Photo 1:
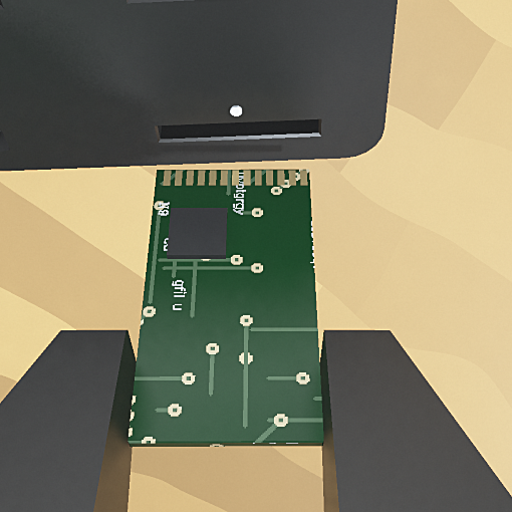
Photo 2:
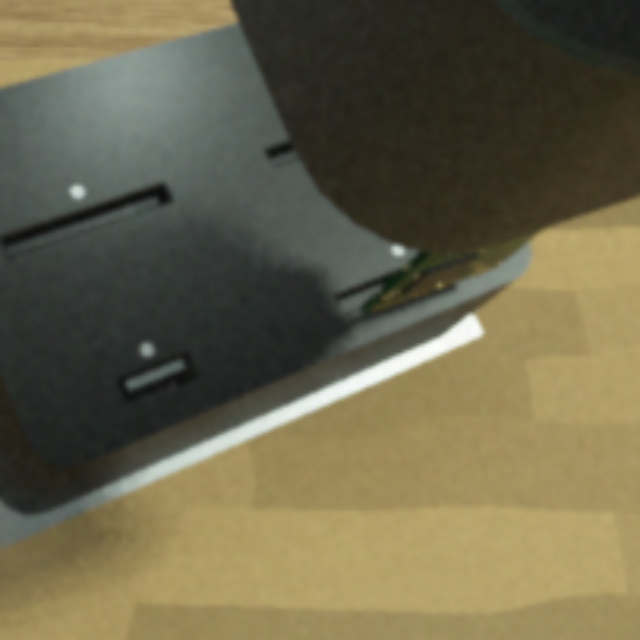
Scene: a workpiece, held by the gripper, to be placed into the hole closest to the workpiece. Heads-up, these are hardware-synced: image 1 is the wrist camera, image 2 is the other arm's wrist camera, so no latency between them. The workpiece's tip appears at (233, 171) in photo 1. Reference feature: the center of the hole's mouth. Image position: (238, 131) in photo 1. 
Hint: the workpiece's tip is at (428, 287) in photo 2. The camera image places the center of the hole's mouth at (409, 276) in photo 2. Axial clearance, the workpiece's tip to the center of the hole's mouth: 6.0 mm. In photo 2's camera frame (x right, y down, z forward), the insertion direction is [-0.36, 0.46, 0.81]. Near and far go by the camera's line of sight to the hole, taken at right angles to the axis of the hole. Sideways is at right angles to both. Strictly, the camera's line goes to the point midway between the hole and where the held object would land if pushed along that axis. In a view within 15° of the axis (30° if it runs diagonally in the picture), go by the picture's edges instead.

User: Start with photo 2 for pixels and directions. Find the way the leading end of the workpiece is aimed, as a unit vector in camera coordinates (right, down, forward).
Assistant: [-0.37, 0.45, 0.81]

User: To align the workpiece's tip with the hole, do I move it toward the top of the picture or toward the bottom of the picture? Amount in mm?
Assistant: 3.6 mm up

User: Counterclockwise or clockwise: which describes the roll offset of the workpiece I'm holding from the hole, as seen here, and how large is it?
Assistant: Clockwise, 3°.

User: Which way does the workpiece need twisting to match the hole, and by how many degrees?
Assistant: Counterclockwise, 3°

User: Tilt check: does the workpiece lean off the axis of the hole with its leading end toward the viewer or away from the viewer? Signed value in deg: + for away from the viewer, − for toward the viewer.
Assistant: 0

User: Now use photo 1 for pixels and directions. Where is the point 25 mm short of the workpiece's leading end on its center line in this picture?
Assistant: (230, 286)

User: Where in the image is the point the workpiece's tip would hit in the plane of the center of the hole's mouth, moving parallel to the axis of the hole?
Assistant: (233, 148)

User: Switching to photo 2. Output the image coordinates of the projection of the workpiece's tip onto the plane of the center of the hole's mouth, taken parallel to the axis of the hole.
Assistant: (415, 299)

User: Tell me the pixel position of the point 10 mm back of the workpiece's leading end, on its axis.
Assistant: (452, 267)

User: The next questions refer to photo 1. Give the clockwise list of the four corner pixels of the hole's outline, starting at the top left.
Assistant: (157, 127), (319, 121), (318, 134), (160, 140)

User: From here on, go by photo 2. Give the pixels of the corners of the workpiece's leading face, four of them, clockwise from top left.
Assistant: (358, 306), (490, 261), (494, 269), (362, 315)

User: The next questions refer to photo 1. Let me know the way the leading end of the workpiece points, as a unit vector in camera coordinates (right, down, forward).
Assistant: [0.00, -0.82, 0.58]

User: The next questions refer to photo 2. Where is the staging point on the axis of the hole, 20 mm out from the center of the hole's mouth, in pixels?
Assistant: (455, 233)
